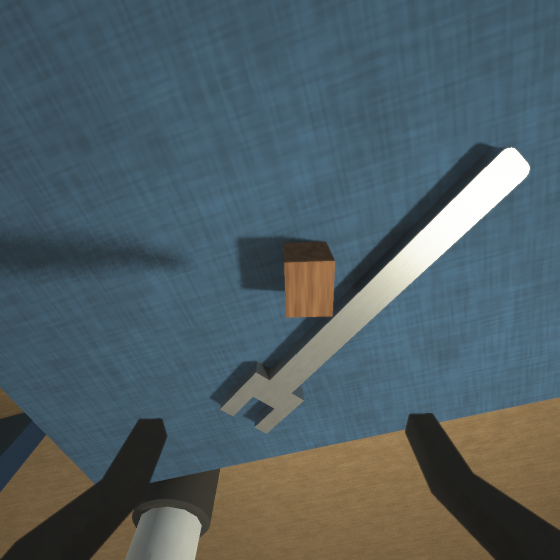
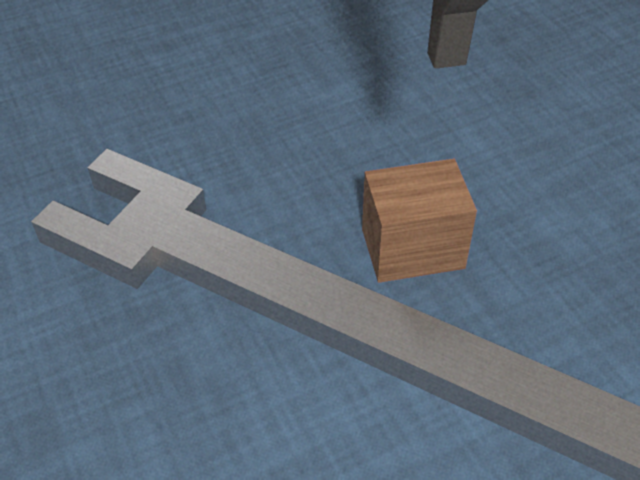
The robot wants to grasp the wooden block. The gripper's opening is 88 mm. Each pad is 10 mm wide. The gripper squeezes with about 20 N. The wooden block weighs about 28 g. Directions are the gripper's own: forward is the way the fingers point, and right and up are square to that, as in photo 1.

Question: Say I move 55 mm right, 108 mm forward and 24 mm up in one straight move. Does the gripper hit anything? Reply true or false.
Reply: true

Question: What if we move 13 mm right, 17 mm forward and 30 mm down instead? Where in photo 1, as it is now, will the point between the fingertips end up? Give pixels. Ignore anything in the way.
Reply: (314, 437)

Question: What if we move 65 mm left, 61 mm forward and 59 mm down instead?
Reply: (183, 406)
